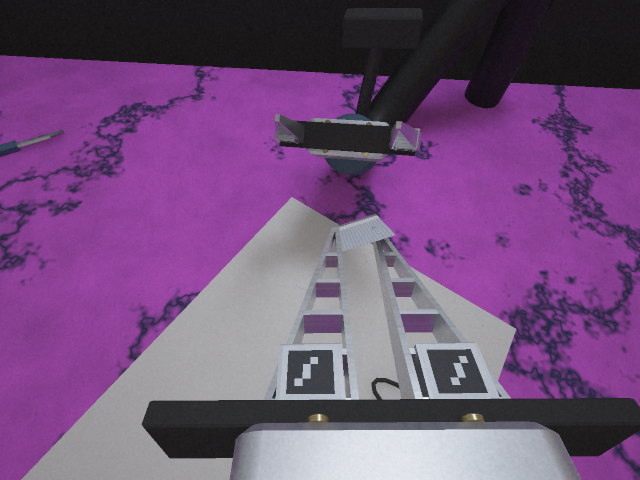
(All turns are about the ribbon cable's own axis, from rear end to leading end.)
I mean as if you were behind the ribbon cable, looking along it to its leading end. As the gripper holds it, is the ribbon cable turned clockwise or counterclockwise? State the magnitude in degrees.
Counterclockwise, 18°
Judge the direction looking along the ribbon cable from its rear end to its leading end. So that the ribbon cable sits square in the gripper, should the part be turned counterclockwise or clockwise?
Clockwise
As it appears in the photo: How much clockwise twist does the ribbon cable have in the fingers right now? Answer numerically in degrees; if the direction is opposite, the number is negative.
-18
